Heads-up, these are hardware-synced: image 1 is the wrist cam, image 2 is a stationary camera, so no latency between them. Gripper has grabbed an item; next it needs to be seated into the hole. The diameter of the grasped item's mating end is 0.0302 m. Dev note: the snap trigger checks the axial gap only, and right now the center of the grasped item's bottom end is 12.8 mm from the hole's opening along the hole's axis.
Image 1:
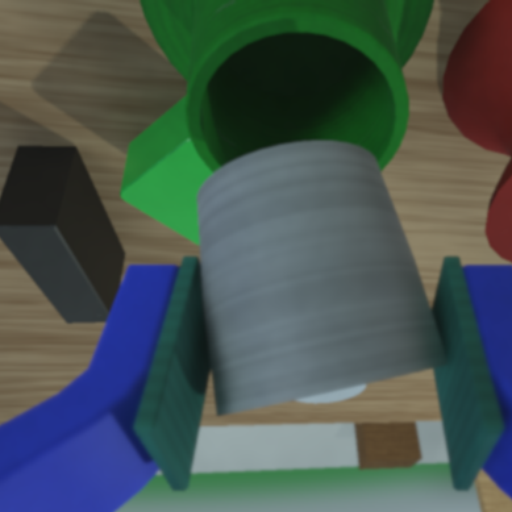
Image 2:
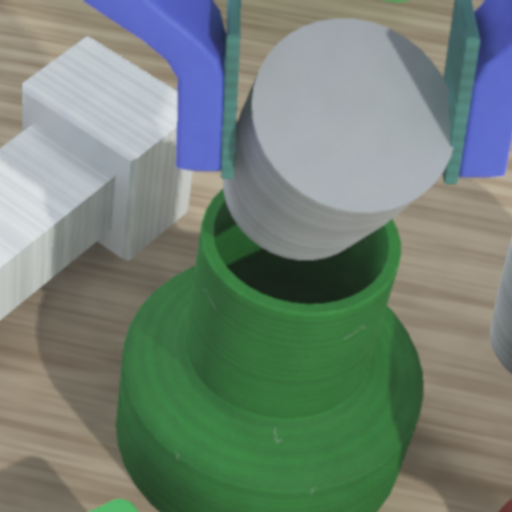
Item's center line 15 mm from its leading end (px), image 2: (325, 151)
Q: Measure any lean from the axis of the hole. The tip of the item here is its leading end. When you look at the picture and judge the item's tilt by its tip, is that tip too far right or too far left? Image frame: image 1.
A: The tip is too far left.
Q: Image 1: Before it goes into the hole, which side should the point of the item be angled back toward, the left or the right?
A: It should be angled back toward the right.
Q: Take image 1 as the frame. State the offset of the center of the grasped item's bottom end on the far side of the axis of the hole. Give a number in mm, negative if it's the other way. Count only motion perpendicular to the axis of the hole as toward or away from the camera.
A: 0.2
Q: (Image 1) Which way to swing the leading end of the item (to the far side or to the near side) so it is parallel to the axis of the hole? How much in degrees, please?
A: Far side, 21 degrees
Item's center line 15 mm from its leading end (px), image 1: (310, 287)
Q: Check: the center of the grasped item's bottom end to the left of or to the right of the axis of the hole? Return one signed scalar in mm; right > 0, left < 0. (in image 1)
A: -2.1
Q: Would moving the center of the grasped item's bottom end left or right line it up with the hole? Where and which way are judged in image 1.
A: Right
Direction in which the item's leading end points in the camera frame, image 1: [-0.22, -0.97, 0.14]
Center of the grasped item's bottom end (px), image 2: (299, 185)
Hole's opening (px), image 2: (300, 236)
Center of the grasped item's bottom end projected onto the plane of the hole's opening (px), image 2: (288, 236)
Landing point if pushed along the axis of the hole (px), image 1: (286, 130)
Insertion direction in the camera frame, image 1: [-0.08, -0.86, 0.50]
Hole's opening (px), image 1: (299, 129)
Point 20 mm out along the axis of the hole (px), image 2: (318, 156)
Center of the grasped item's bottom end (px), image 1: (289, 189)
